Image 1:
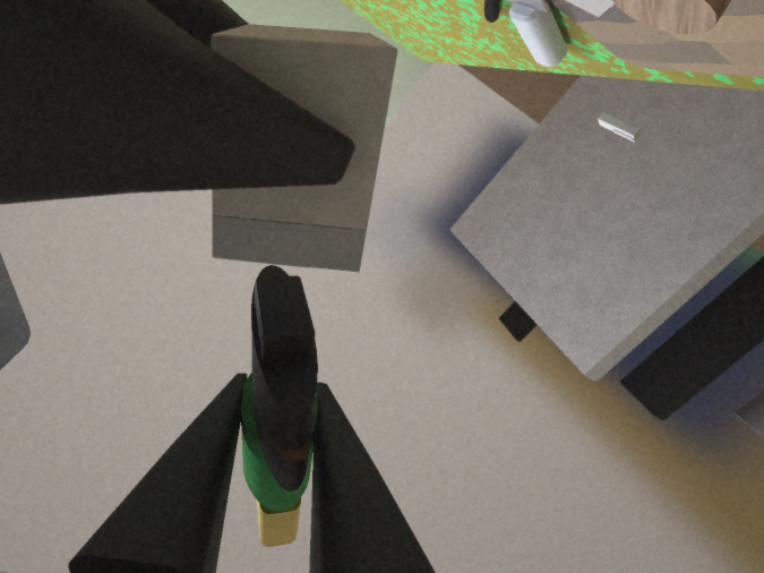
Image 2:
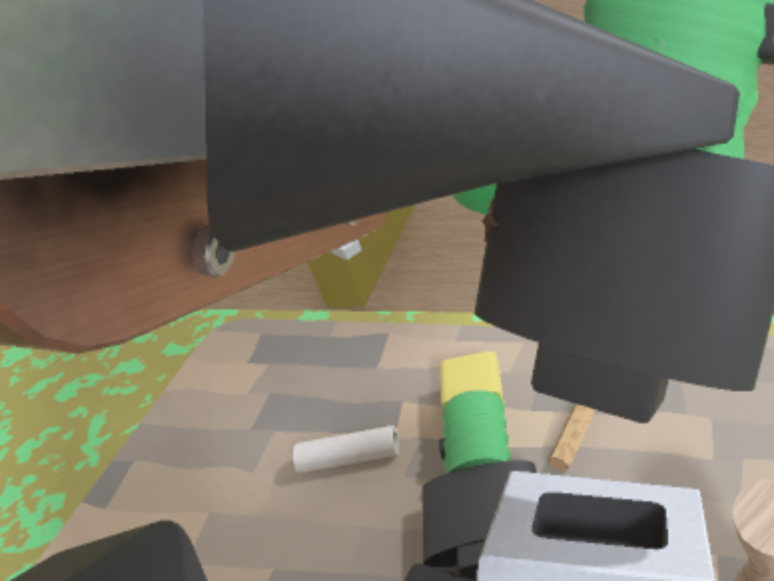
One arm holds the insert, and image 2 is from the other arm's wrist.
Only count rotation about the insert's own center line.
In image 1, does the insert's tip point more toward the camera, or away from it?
Toward
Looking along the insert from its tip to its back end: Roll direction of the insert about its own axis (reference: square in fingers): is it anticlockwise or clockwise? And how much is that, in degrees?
Anticlockwise, 13.6 degrees
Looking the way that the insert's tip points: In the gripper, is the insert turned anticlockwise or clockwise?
Clockwise
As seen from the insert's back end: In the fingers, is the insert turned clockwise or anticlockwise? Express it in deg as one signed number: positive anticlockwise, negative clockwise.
-13.6
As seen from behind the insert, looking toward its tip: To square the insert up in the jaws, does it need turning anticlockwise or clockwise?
Anticlockwise
